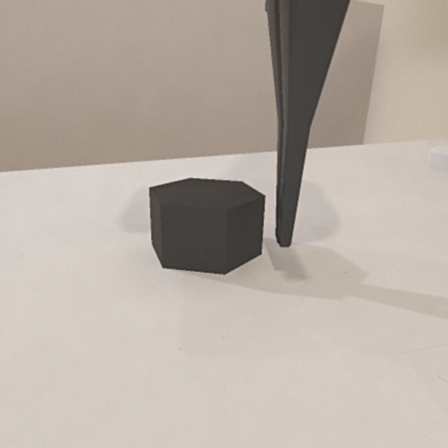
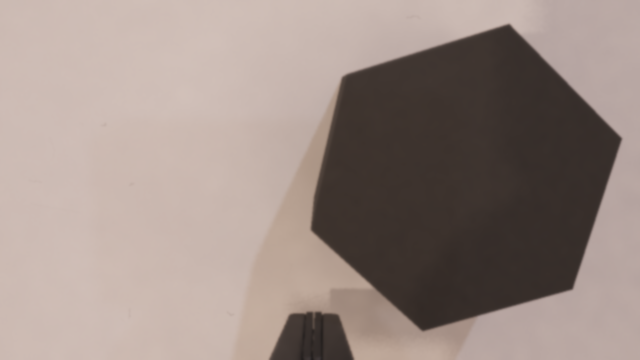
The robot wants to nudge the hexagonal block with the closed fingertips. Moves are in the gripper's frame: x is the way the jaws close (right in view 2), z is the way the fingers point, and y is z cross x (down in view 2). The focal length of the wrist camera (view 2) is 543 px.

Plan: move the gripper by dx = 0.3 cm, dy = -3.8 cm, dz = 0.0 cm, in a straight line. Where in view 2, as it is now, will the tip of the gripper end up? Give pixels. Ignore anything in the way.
[329, 155]

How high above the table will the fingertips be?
1.6 cm

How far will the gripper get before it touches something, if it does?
About 1.6 cm

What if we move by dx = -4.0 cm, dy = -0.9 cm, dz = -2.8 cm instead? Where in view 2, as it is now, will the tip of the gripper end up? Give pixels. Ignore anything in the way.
[80, 340]
